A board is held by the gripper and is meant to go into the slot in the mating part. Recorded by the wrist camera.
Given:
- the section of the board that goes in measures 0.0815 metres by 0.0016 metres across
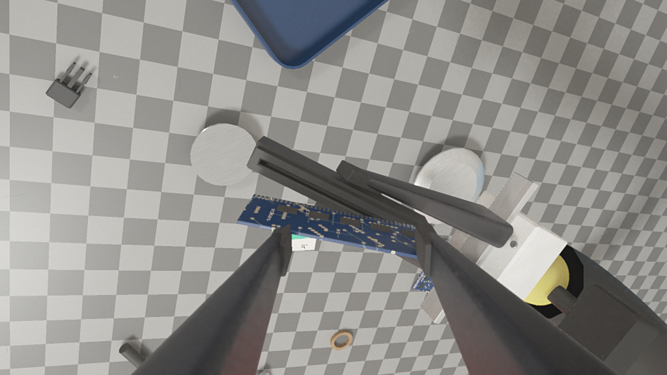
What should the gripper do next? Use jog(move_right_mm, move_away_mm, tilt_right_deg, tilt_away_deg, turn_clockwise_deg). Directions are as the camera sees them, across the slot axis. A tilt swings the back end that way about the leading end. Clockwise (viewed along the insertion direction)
jog(0.0, -5.3, 1, -3, 16)

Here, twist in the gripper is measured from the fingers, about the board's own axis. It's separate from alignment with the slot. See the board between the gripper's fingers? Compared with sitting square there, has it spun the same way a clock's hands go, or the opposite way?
It has spun the same way as a clock's hands, by 11.5°.

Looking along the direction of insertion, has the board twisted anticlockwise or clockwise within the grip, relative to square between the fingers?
clockwise

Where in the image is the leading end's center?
[339, 212]

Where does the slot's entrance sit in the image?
[339, 201]

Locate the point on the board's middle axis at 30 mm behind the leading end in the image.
[337, 238]

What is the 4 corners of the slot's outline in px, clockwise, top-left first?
[263, 160], [415, 235], [413, 240], [260, 165]

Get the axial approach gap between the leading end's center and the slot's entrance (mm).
0.3 mm

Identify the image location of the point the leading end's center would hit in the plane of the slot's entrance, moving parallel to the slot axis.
[339, 212]

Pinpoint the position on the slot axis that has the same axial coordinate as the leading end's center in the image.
[339, 201]
